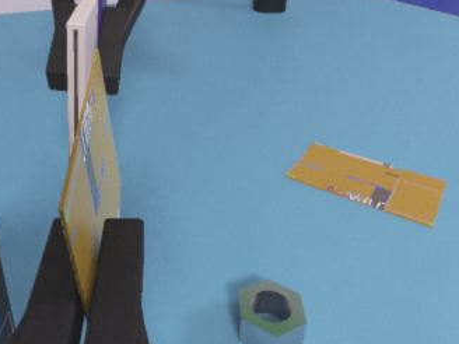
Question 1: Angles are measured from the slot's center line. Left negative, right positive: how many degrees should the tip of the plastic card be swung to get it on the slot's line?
2°

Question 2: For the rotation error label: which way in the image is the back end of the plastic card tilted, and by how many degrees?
Right, 2°

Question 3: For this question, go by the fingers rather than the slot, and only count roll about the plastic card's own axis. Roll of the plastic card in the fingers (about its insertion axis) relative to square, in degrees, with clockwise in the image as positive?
-6°

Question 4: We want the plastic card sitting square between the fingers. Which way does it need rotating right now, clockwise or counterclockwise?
It needs rotating clockwise, by 6°.

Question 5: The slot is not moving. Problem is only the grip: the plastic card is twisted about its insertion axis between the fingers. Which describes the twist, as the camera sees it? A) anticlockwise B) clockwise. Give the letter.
A

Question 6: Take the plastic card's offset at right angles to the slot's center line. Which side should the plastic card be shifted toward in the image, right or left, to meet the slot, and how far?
Left, 13.1 mm

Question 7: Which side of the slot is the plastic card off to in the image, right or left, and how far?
Right, 13.1 mm

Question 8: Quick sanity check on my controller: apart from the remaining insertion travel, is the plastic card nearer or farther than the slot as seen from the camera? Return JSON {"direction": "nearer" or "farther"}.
{"direction": "farther"}

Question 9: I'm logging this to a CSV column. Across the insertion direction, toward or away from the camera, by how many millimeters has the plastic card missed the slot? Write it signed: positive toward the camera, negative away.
-1.1

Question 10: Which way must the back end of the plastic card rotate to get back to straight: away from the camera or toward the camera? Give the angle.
Away from the camera, 3°

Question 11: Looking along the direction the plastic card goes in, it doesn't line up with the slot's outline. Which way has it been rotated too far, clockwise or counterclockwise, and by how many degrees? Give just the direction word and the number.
counterclockwise 11

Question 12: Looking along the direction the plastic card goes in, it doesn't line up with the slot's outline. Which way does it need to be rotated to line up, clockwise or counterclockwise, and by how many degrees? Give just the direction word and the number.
clockwise 11

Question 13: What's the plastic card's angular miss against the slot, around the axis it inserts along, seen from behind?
11 degrees counterclockwise
